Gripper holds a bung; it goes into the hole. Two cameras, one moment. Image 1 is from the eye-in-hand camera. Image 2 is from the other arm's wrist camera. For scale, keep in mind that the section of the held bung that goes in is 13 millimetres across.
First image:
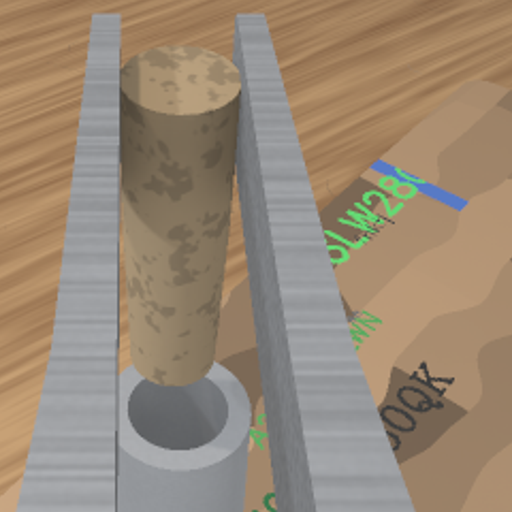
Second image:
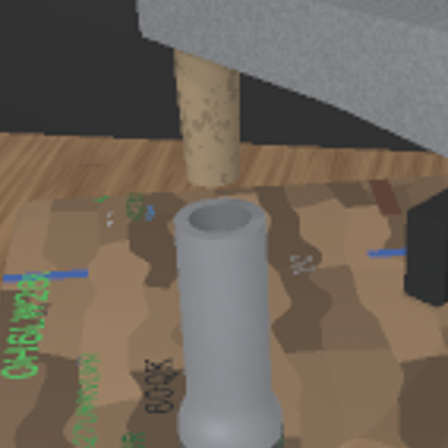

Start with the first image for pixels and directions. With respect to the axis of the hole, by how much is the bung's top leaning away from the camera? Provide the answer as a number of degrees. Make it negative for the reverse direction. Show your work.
If it were straight, the bung would be seen about 43° from end-on
It's seen about 43° from end-on
Its top leans 43 - 43 = 0°
Final answer: 0
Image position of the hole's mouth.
(177, 408)
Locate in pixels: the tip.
(172, 353)
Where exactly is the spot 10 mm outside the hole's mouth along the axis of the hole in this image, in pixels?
(179, 356)
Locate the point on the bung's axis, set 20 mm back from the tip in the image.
(175, 238)
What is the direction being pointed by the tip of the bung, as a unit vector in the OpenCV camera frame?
[0.00, 0.85, 0.52]
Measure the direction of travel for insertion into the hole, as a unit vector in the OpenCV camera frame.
[0.00, 0.85, 0.52]
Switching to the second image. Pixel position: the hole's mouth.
(219, 217)
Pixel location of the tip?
(213, 176)
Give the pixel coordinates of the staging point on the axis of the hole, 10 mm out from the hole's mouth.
(217, 175)
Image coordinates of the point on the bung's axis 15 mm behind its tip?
(209, 109)
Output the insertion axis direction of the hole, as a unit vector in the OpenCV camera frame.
[0.01, 0.87, 0.49]
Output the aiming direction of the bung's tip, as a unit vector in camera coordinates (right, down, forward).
[0.01, 0.87, 0.49]
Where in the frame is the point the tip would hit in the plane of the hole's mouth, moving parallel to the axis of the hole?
(215, 218)
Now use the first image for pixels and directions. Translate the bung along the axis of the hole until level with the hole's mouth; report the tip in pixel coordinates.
(171, 406)
